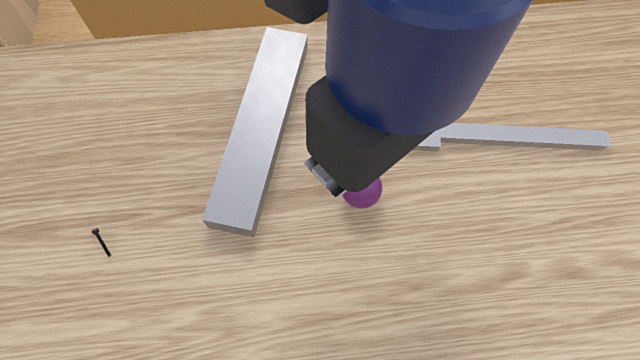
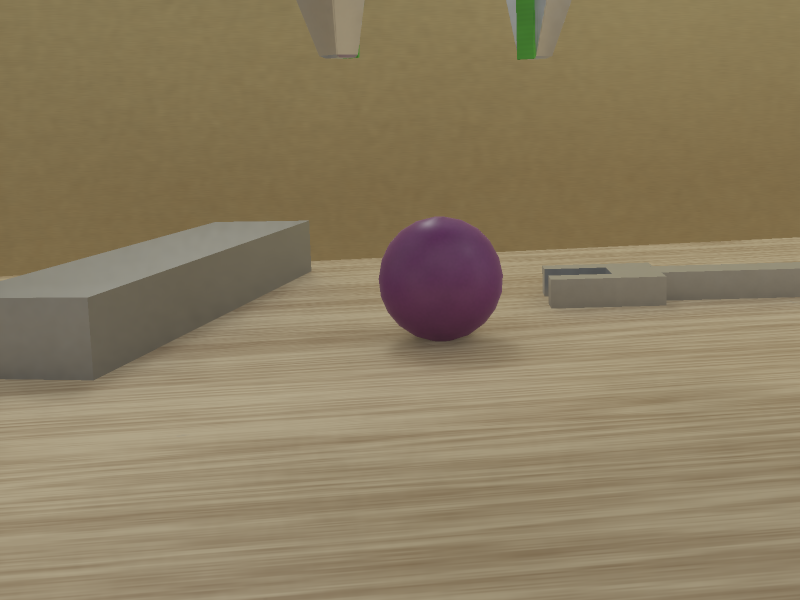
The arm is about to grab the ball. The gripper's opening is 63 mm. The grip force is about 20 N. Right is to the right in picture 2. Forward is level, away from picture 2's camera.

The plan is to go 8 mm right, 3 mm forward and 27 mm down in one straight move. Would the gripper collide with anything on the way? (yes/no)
no
